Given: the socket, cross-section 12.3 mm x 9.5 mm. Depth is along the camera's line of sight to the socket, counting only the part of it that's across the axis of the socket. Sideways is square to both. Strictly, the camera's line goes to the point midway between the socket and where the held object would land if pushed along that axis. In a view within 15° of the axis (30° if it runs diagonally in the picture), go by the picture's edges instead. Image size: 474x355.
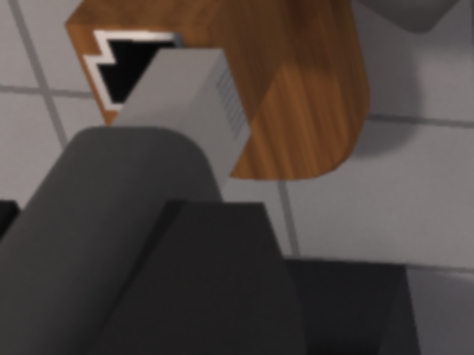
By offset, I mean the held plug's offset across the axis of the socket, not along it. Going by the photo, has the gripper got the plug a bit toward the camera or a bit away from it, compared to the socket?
A bit toward the camera, 4.1 mm.
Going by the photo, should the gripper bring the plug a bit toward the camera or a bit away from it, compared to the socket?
A bit away from the camera, 4.1 mm.
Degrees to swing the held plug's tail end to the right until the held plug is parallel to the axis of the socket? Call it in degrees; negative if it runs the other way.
0
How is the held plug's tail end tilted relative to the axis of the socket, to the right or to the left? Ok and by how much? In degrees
0°
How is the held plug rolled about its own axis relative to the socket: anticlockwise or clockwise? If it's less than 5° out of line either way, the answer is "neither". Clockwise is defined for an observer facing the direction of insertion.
neither
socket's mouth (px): (156, 84)
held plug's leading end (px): (208, 90)
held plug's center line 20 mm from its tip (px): (134, 218)
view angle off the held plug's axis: 44°
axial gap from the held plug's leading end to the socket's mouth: 1.3 mm
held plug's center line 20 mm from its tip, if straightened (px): (134, 218)
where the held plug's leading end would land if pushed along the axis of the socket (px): (212, 83)
